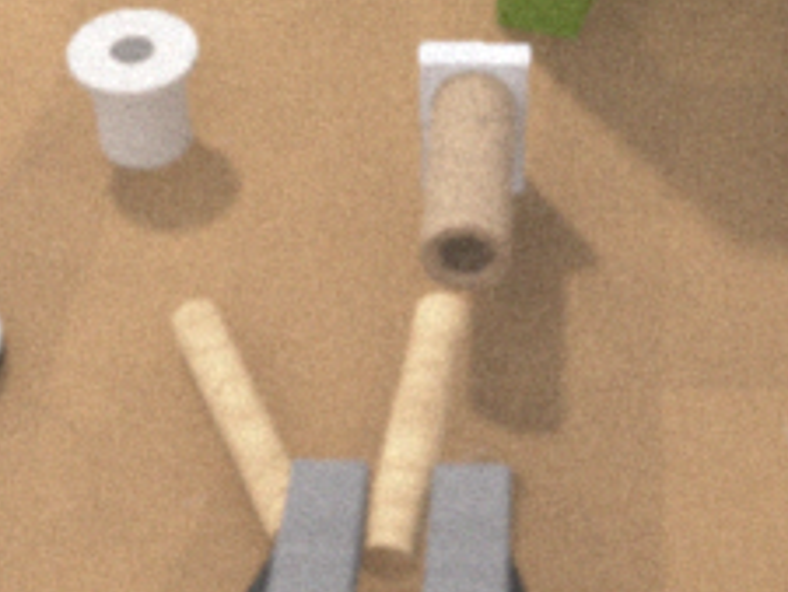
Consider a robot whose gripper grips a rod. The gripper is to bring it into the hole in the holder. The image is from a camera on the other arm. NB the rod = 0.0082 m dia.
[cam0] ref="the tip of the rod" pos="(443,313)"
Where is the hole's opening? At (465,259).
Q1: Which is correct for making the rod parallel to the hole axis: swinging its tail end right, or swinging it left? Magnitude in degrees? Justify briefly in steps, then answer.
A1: Leading end at (443,313)
30 mm back along its center line: (410,458)
If it were straight, that would be at (434,460)
The difference has a component of 23.6 px left
At about 6.85 px/mm, that's 23.6 / 6.85 = 3.4 mm
Its tail end leans asin(3.4 / 30) = 7° that way, so its leading end points right
Final answer: Right, 7°
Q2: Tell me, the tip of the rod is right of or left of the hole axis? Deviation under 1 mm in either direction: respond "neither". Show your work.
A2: Leading end at (443,313), hole at (465,259)
Gap along the axis ≈ 13.0 mm
Pushed straight in, it lands at (446,254)
Its miss has a component of 18.7 px left
Scale that way ≈ 6.26 px/mm
Offset = 18.7 / 6.26 = 3.0 mm
Final answer: Left
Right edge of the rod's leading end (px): (469,316)
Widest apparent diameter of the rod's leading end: 53 px
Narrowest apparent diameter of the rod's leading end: 37 px
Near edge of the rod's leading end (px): (444,294)
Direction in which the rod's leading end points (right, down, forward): [0.17, -0.78, 0.61]
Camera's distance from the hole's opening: 31.3 cm
